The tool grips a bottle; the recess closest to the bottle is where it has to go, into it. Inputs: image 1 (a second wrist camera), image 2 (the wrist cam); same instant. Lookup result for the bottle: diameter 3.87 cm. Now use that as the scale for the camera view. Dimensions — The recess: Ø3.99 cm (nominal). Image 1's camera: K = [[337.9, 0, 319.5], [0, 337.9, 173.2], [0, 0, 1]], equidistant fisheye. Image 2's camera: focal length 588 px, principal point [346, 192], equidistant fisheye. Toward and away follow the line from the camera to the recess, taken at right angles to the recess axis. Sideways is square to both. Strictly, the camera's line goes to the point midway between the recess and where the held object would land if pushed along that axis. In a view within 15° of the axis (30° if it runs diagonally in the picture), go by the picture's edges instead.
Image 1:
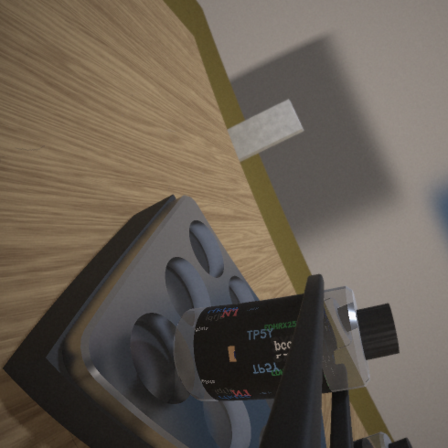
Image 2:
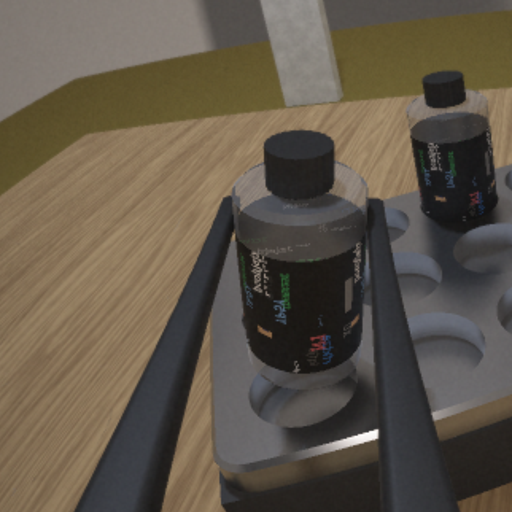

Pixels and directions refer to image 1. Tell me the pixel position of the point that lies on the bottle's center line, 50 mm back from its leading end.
[317, 342]

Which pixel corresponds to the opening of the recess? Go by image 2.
[302, 384]

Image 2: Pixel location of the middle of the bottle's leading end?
[304, 352]

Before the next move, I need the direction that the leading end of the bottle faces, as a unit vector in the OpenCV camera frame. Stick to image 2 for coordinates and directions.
[-0.02, 0.87, 0.49]

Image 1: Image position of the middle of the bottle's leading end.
[196, 354]

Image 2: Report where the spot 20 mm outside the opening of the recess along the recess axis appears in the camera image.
[288, 344]

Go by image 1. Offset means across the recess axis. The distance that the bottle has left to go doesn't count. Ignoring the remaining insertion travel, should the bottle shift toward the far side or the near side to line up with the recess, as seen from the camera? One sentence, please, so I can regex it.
It should shift toward the near side.

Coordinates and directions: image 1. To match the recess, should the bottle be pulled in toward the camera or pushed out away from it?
Pulled in

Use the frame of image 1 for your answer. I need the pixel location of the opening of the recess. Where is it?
[165, 357]

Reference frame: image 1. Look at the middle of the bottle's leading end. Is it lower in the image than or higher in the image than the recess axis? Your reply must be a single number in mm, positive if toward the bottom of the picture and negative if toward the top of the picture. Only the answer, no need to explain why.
2

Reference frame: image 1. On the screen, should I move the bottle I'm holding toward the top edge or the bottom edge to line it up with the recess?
top

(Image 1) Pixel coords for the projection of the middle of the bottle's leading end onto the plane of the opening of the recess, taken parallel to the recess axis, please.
[172, 361]

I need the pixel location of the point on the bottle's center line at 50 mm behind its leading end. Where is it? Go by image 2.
[301, 231]

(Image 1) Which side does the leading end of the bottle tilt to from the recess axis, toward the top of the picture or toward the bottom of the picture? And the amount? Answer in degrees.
Up, 12°

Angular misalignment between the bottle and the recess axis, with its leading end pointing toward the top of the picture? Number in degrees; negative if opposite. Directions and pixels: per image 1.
12

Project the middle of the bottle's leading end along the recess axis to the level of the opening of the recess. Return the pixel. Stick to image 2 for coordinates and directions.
[313, 378]

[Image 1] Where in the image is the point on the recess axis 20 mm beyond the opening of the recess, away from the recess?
[202, 346]
